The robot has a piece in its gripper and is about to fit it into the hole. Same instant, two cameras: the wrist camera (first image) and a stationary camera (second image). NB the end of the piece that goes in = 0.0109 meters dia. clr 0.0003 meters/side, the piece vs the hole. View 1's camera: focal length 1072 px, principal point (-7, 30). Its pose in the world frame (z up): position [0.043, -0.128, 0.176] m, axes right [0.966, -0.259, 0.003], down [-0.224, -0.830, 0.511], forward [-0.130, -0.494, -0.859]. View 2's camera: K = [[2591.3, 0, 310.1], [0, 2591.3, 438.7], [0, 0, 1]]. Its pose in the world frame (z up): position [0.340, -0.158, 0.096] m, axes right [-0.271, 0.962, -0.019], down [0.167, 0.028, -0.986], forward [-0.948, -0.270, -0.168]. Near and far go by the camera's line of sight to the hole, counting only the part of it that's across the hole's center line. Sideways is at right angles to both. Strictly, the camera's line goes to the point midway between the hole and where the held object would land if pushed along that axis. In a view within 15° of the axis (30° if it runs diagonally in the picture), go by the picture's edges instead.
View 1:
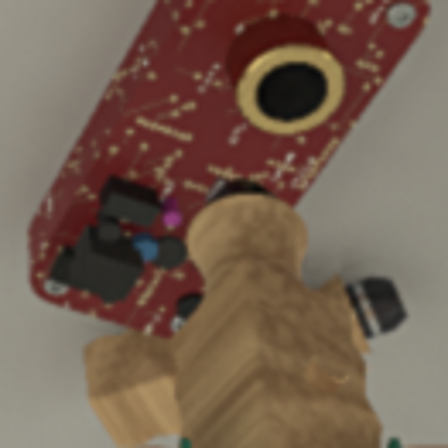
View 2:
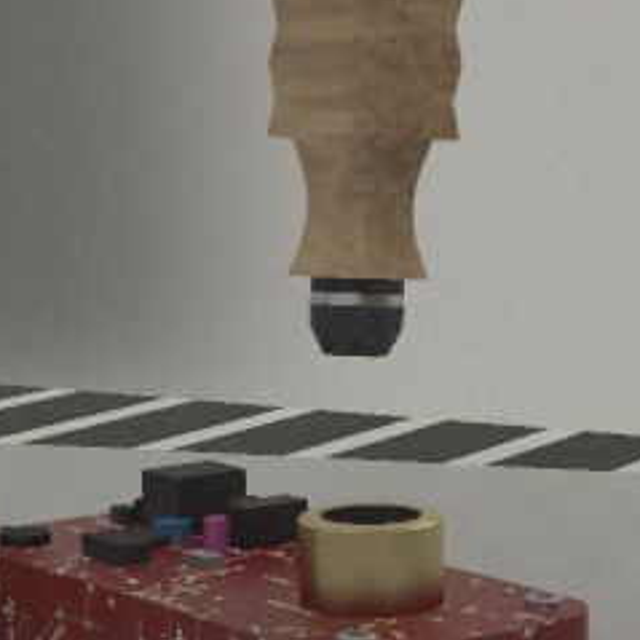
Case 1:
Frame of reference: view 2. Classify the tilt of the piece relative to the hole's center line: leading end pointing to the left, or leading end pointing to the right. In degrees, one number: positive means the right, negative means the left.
-3

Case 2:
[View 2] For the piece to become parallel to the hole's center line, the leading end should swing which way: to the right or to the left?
right

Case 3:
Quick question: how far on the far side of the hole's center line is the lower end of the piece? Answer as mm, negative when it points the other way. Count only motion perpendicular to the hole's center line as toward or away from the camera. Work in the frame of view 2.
12.7

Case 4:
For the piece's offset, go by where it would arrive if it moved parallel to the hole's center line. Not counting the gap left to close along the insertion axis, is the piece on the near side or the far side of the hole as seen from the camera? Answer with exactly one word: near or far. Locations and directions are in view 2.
far

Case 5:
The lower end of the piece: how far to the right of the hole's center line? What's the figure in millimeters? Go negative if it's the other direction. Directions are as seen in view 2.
-1.5

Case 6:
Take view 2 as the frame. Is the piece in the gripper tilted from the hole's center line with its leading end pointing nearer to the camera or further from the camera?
nearer

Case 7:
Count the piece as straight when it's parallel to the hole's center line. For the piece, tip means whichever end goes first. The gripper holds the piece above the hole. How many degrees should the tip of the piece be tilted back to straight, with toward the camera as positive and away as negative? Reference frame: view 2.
-5°
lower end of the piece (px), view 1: (240, 198)
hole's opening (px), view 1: (291, 92)
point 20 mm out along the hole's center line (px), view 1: (326, 173)
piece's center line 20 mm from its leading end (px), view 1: (255, 298)
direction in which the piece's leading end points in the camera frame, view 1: [0.10, -0.51, 0.85]
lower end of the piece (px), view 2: (355, 355)
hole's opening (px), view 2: (370, 514)
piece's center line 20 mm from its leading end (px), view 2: (360, 181)
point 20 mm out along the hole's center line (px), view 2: (368, 337)
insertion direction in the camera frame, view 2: [0.02, 0.99, 0.17]
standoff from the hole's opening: 16.3 mm
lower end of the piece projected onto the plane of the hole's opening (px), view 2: (357, 493)
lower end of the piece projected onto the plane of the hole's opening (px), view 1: (219, 131)
